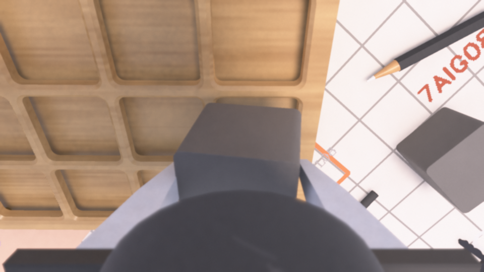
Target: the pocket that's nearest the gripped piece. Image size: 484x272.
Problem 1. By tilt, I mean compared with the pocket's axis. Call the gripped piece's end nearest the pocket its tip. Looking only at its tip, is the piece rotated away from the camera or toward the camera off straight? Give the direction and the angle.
Away from the camera, 6°
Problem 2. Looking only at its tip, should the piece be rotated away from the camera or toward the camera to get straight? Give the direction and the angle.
Toward the camera, 6°
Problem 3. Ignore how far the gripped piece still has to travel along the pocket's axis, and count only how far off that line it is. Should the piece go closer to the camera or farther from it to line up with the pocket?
Farther
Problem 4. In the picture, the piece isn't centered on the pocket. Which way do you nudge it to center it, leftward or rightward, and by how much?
Rightward, 2.8 mm
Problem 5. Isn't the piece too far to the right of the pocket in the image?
No
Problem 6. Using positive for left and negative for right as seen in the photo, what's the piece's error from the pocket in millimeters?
+2.8 mm
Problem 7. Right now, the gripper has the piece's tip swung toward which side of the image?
Right
